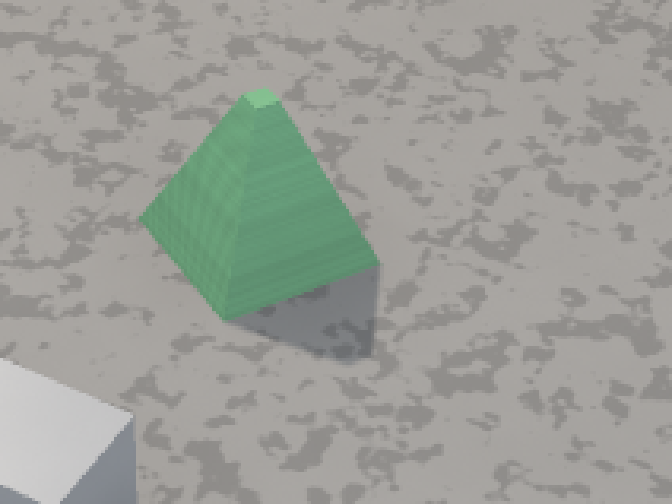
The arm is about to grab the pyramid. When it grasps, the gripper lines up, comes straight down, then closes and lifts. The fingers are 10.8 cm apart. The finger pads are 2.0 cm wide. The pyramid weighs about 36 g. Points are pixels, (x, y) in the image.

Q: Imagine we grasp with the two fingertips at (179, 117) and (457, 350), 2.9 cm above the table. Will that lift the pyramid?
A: Yes
